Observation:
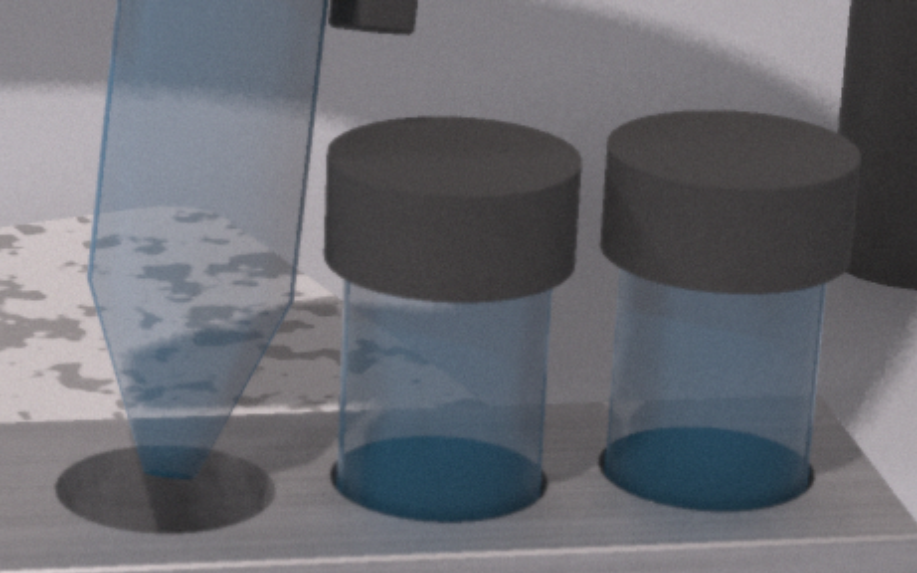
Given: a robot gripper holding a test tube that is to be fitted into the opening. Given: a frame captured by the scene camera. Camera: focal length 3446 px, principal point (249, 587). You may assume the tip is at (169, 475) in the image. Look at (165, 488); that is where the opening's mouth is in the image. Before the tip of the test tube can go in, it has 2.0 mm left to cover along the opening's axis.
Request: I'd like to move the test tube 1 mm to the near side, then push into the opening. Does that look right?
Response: Not yet. That move goes the wrong way. Swing the test tube's top 5.6 deg left and 16.7 deg to the near side, pivoting on its tip. Shift the test tube 1 mm to the far side. Then push it straight in.
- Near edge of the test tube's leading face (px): (170, 478)
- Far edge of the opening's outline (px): (165, 445)
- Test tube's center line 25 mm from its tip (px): (193, 258)
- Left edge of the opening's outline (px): (55, 486)
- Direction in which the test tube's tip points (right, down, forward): [-0.11, 0.98, 0.15]
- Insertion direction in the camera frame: [-0.02, 0.90, 0.43]
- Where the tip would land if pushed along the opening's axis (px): (169, 490)
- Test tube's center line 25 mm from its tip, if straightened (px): (172, 269)
